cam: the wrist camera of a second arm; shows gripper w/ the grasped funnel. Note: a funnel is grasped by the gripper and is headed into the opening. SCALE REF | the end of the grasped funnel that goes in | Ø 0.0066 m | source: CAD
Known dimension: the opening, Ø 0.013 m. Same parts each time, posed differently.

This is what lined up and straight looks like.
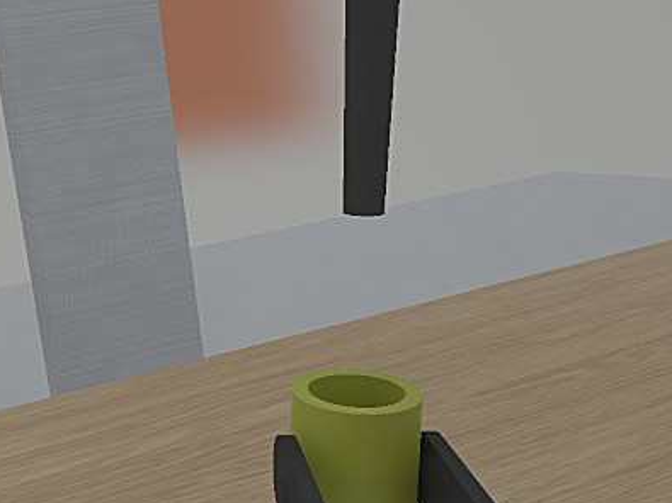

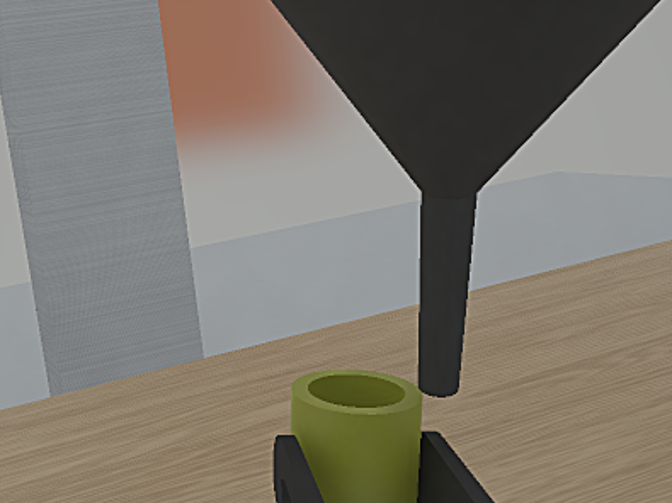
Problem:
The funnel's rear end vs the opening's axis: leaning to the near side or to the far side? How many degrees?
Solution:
near side, 12 deg
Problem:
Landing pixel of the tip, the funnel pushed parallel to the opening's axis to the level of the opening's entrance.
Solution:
(437, 391)

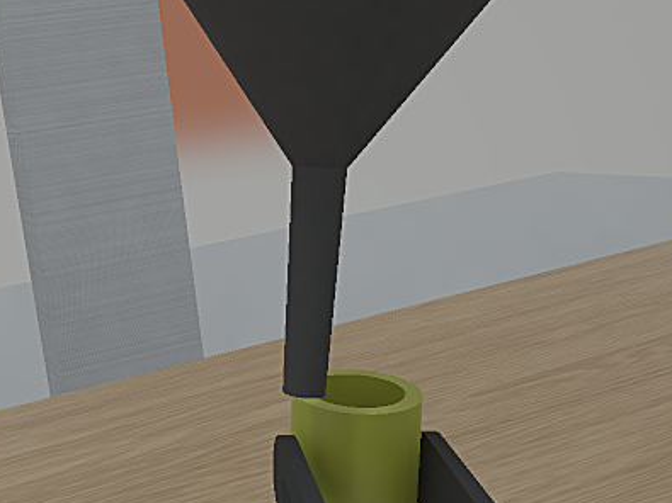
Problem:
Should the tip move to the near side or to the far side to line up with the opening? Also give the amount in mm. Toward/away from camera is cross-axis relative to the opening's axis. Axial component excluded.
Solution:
far side, 11 mm
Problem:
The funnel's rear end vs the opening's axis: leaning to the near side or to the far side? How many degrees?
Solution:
far side, 6 deg
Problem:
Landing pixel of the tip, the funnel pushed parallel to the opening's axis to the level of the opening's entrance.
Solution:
(303, 418)

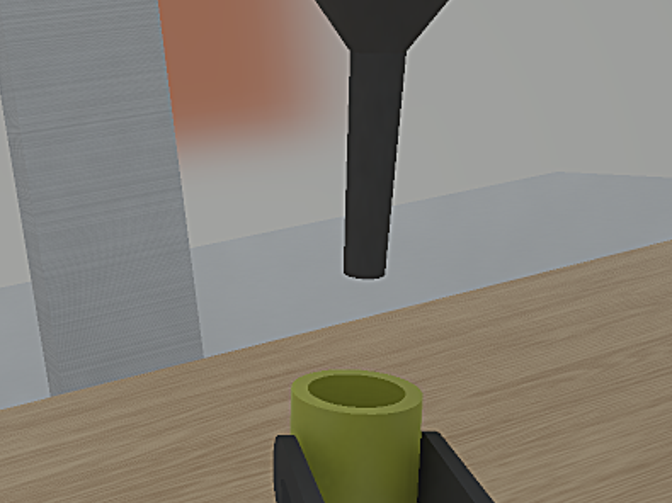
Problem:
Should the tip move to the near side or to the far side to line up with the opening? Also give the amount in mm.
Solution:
far side, 2 mm
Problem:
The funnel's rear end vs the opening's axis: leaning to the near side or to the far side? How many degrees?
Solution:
near side, 5 deg
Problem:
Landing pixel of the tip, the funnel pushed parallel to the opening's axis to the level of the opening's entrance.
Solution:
(358, 396)

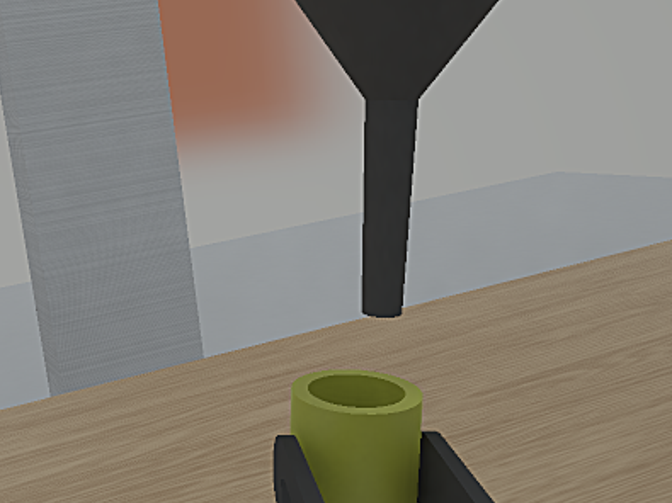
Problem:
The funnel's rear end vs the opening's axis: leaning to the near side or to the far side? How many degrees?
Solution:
0 deg
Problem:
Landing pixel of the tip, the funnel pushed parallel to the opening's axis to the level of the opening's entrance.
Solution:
(377, 390)

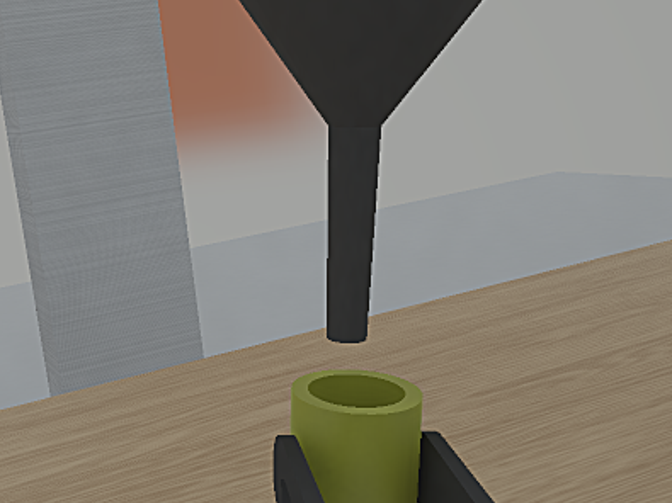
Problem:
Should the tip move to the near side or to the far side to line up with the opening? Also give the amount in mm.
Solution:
far side, 1 mm
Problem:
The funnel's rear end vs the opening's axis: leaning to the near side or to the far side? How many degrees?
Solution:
0 deg
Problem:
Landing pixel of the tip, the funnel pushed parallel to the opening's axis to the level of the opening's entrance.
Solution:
(344, 392)

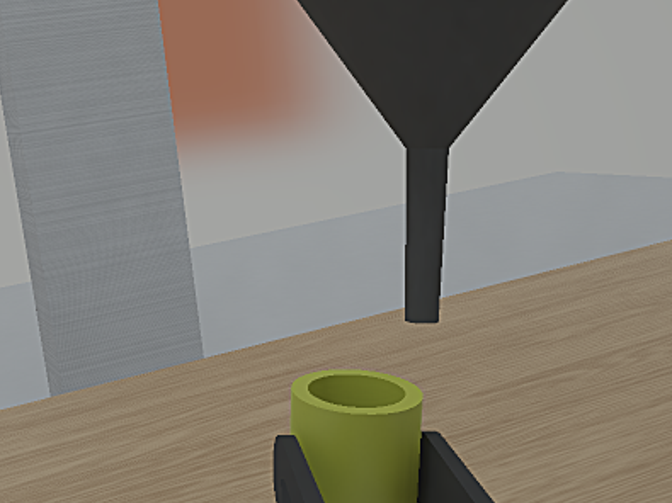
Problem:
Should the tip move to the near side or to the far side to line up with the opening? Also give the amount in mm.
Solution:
near side, 30 mm
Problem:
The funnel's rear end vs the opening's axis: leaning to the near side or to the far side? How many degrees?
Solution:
far side, 6 deg
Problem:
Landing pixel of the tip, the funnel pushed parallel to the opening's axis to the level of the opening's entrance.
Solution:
(420, 333)

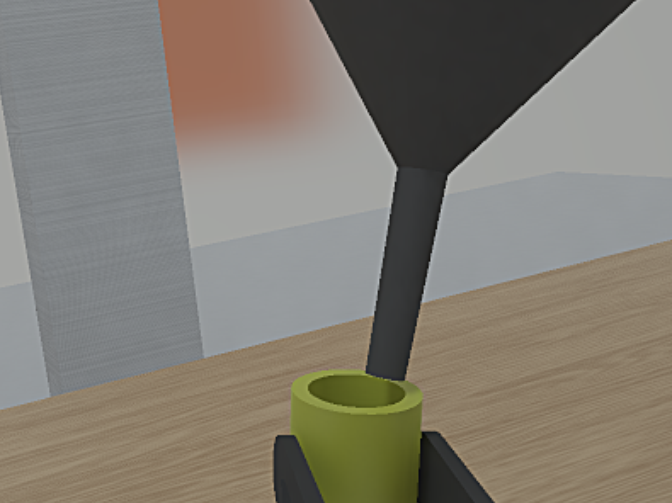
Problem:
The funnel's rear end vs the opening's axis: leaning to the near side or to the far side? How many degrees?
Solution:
far side, 12 deg
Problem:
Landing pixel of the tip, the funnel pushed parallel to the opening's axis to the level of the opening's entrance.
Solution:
(384, 391)
